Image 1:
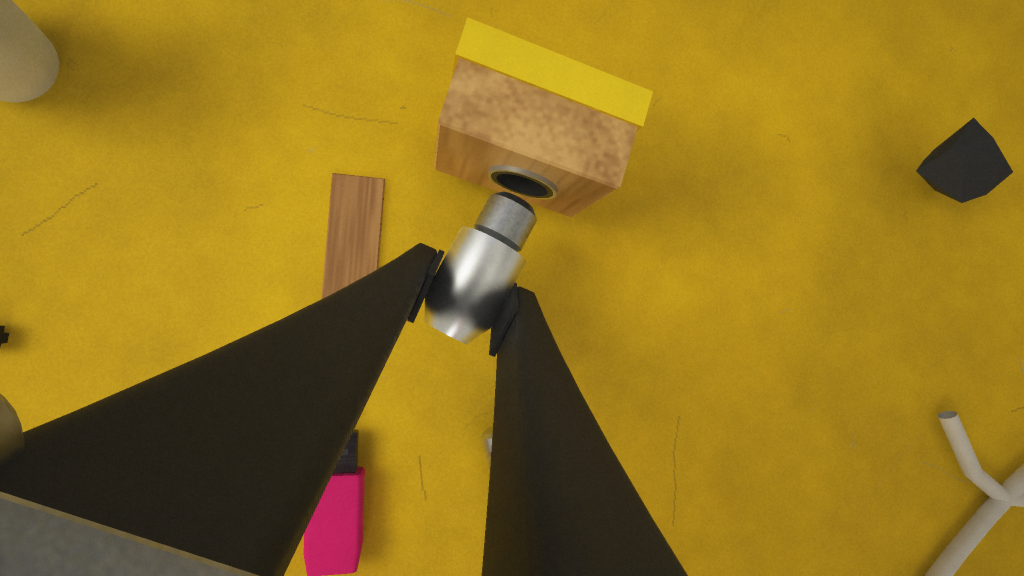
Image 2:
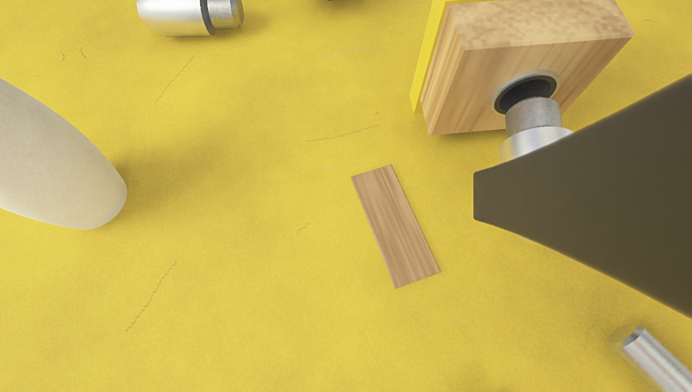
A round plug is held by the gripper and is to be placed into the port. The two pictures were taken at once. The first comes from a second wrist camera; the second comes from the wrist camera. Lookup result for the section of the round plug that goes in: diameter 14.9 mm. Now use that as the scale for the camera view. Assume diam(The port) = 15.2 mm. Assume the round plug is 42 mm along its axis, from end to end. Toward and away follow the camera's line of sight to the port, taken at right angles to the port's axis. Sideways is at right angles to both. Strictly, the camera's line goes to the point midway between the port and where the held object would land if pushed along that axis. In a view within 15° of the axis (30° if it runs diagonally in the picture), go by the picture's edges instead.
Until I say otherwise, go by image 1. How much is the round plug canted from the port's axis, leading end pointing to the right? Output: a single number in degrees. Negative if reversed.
11

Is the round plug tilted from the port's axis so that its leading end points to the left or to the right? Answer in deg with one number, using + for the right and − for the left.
11
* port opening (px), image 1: (521,185)
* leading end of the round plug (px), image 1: (516,201)
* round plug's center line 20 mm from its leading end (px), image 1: (483,263)
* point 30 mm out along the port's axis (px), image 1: (491,286)
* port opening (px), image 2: (524,96)
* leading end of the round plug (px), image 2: (530,107)
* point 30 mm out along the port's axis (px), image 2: (557,180)
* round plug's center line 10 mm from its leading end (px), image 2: (534,135)
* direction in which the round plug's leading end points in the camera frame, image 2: [0.09, -0.91, 0.40]
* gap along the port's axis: 5.2 mm
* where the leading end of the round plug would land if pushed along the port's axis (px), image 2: (525,94)
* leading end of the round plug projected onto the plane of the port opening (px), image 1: (522,184)
